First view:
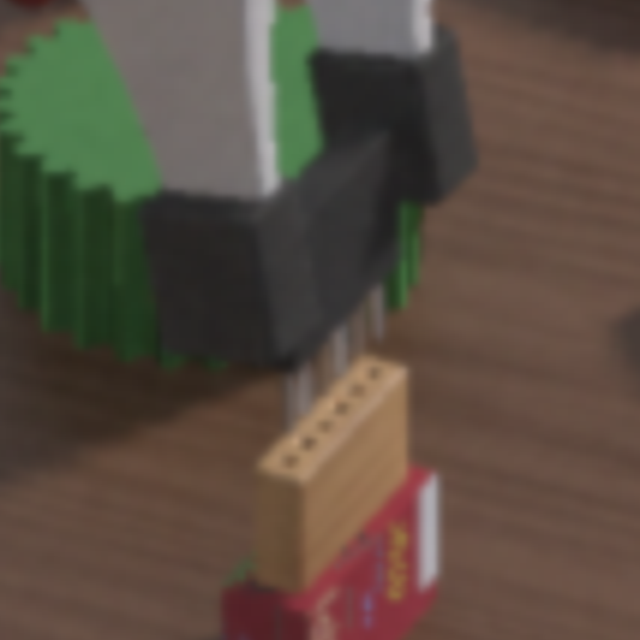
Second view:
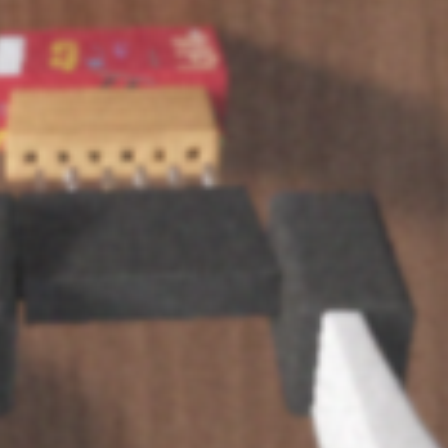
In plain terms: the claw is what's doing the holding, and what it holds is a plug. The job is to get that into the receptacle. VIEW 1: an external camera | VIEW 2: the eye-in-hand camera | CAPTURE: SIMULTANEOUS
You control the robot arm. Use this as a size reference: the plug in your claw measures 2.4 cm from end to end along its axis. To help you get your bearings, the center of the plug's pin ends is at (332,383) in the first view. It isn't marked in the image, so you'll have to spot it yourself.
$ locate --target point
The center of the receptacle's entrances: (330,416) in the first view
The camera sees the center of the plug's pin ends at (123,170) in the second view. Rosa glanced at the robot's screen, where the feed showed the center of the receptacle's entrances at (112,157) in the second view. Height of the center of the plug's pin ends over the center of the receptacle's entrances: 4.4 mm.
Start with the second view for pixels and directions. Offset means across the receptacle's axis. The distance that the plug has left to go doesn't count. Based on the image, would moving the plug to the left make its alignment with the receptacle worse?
No
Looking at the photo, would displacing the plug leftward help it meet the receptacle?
Yes
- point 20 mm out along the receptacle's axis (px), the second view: (119,253)
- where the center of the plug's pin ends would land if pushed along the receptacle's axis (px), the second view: (121,151)
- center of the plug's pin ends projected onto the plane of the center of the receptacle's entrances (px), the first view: (332,422)
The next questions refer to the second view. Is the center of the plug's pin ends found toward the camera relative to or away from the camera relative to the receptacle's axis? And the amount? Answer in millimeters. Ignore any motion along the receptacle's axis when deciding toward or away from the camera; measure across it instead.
toward, 0.6 mm
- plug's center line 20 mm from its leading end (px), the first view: (327,208)
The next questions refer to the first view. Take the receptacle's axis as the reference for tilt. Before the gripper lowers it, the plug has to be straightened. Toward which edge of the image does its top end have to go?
Right
